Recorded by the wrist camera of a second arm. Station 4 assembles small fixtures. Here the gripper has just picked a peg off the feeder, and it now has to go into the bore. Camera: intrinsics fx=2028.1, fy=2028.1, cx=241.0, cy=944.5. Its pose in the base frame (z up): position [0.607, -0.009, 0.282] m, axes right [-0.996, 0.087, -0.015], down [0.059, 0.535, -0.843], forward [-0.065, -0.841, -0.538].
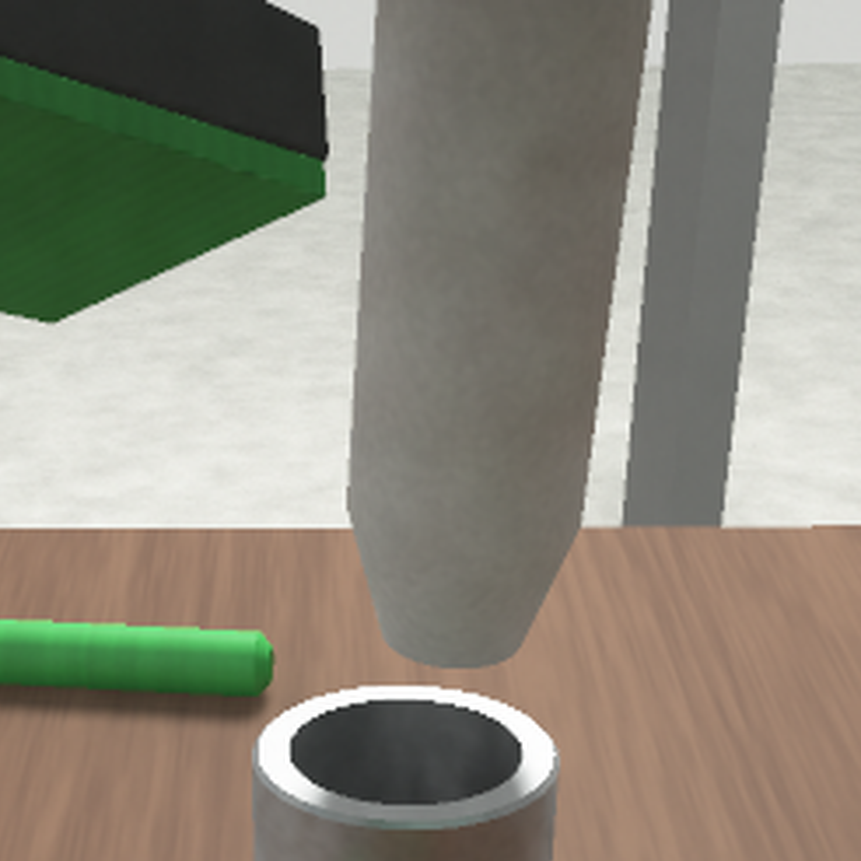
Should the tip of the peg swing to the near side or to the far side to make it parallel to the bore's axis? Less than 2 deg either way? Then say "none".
near side
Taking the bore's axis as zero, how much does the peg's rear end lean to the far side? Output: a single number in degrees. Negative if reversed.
-5
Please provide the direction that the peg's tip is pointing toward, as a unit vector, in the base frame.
[0.03, -0.09, -1.00]
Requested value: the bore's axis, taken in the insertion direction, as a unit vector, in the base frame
[0.00, 0.00, -1.00]
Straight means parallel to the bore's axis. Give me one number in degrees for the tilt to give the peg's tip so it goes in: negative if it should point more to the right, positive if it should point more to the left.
-3°
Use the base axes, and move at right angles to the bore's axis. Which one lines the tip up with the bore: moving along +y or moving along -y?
+y
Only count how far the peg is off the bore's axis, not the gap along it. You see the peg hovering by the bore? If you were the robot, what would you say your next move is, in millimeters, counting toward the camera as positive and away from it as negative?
+6.7 mm
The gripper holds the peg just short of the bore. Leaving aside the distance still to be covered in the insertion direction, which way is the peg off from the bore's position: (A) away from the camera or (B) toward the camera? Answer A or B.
A
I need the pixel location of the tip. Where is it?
[451, 634]
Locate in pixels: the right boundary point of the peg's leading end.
[522, 638]
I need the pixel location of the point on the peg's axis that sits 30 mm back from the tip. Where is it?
[498, 161]
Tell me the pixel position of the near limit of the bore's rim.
[402, 805]
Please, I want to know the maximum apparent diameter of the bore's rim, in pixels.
235 px
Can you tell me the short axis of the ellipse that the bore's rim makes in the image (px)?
107 px
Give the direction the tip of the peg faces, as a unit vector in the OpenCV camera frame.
[-0.02, 0.79, 0.61]
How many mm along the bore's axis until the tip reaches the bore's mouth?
5.1 mm
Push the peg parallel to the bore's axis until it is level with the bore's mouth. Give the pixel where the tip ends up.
[448, 704]
